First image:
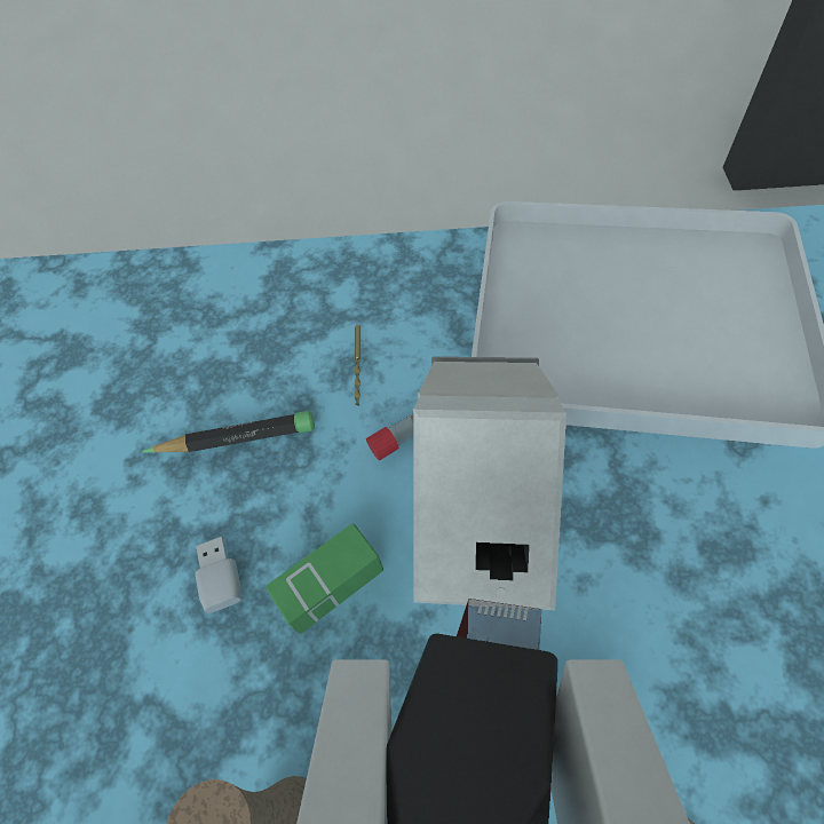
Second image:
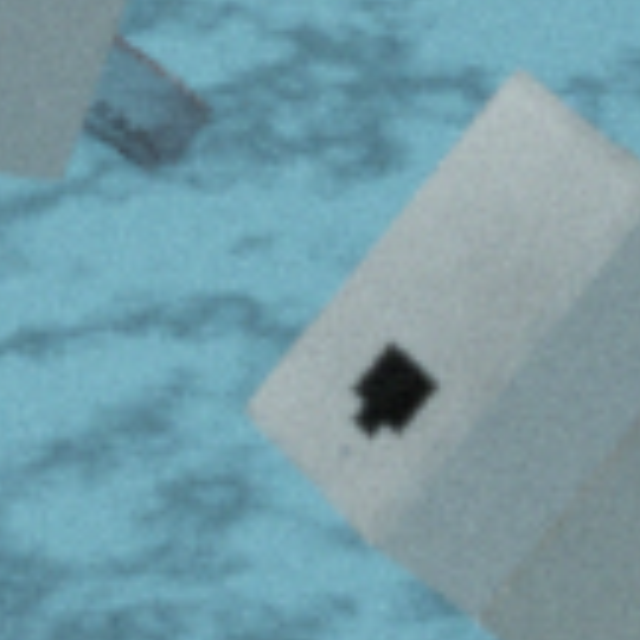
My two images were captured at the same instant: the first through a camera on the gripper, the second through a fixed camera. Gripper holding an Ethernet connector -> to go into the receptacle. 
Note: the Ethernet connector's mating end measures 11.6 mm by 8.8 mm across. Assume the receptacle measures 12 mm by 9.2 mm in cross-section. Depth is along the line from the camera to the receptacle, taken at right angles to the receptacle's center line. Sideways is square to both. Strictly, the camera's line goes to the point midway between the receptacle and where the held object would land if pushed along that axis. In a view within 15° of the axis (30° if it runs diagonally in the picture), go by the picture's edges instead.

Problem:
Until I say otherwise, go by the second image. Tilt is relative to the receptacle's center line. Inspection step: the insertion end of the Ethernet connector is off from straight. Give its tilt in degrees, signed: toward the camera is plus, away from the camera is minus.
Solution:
10°

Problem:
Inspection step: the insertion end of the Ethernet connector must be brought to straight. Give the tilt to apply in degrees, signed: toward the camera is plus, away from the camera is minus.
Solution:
-10°

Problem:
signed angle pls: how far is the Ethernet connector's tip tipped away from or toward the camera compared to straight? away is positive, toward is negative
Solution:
-10°

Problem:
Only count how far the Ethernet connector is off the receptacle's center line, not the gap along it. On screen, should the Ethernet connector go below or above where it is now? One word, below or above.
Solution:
below
